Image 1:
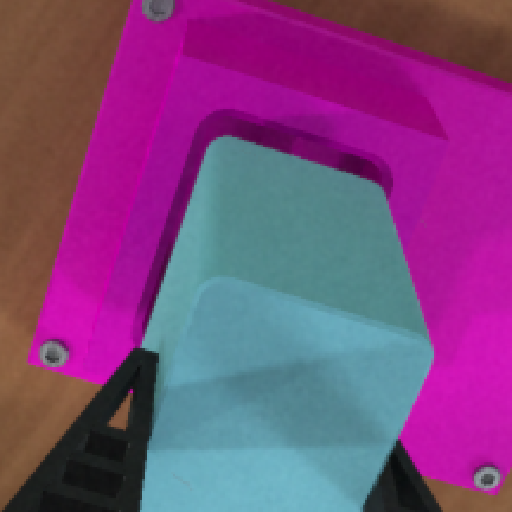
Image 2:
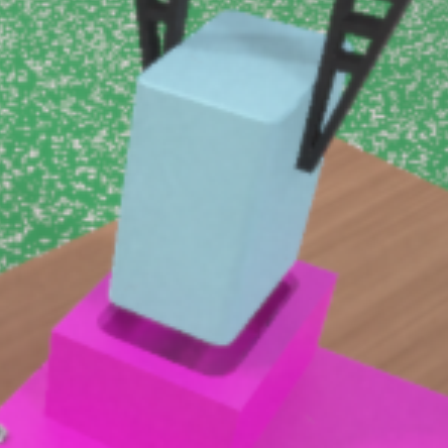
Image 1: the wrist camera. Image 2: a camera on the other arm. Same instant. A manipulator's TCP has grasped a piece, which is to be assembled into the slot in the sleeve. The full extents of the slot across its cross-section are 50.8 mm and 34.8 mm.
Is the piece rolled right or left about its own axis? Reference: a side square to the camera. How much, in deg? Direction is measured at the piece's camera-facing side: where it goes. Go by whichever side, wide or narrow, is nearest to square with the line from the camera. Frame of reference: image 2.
18.3° left
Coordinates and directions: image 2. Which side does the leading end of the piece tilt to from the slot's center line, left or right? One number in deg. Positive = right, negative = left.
-0.2
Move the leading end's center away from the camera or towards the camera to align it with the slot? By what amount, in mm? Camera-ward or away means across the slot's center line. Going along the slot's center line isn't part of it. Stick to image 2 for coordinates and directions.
0.1 mm away
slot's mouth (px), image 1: (258, 260)
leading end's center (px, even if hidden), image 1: (259, 278)
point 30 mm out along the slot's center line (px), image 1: (260, 331)
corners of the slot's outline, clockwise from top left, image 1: (212, 113), (389, 169), (299, 393), (135, 345)
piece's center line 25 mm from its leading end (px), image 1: (261, 340)
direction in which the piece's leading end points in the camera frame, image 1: [0.03, -0.42, 0.90]
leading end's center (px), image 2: (205, 277)
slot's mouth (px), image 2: (200, 301)
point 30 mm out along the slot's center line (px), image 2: (219, 206)
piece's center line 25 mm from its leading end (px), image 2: (221, 196)
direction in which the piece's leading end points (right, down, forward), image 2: [-0.03, 0.76, 0.65]
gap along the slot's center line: 8.0 mm
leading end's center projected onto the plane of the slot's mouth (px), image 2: (200, 301)
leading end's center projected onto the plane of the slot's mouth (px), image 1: (258, 261)
